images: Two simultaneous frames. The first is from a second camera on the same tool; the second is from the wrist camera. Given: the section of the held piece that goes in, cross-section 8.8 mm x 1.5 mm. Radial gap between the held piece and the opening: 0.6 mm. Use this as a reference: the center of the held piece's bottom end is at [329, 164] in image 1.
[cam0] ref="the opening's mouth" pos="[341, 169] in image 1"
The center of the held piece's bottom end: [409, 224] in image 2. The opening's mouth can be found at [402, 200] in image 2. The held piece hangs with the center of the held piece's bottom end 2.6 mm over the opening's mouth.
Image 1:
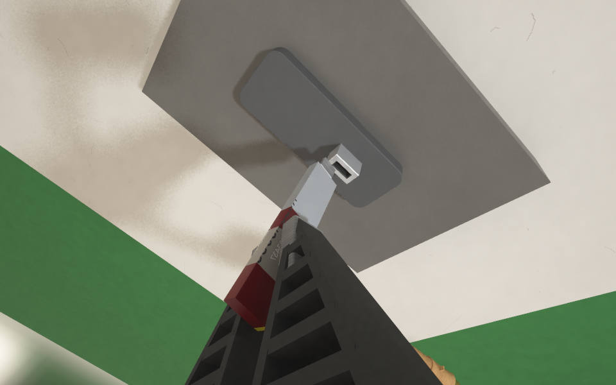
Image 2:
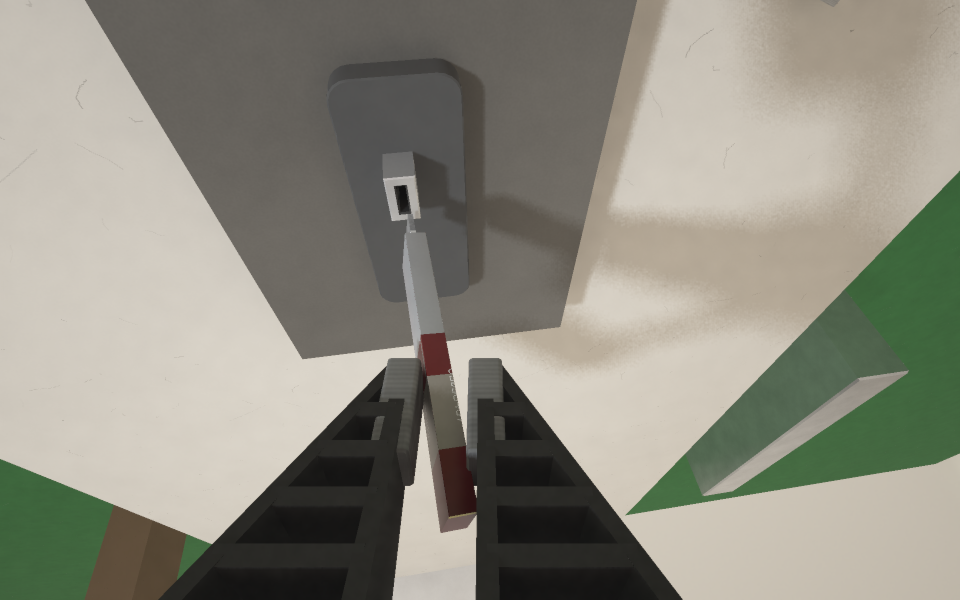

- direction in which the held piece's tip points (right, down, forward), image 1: [0.33, -0.58, 0.74]
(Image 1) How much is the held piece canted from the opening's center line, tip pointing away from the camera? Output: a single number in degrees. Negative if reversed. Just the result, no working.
-2.1
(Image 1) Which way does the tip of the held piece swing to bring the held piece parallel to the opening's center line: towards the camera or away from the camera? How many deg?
away, 2.1°
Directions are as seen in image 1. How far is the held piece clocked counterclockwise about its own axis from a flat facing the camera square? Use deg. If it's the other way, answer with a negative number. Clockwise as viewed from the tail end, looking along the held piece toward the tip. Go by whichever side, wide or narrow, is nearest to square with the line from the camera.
-29.0
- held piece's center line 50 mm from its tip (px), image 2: [433, 368]
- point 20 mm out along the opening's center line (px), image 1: [333, 192]
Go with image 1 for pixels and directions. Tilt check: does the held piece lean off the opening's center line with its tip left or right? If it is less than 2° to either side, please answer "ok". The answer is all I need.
right
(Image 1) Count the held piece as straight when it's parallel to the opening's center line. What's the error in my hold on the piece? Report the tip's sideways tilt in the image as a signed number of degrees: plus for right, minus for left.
3.5°
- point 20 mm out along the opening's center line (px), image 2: [406, 248]
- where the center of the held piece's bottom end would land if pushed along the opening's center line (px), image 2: [408, 218]
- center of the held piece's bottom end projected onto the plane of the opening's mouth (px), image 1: [330, 161]
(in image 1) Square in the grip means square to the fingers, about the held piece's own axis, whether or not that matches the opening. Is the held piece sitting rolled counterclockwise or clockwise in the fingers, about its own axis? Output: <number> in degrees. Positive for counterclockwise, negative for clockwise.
-10.5
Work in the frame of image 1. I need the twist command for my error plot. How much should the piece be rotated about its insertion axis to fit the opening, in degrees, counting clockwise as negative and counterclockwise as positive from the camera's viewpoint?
10.2°
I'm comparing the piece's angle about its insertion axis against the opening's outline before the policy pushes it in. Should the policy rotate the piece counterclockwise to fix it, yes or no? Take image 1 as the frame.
Yes.
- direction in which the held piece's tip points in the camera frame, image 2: [-0.20, -0.80, 0.56]
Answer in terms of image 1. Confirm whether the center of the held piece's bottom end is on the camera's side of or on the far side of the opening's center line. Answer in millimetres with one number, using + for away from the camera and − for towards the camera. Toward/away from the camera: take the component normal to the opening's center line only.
-2
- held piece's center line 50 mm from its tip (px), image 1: [292, 231]
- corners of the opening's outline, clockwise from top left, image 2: [395, 187], [405, 186], [409, 212], [400, 213]
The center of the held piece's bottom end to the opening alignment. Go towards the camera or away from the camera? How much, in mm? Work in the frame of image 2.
towards, 7 mm
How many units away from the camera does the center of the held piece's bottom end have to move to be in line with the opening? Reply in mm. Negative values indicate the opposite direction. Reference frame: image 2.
-7
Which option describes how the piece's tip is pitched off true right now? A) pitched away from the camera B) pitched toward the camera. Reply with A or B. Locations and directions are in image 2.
B
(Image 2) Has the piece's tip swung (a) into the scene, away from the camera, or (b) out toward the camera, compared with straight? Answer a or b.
b
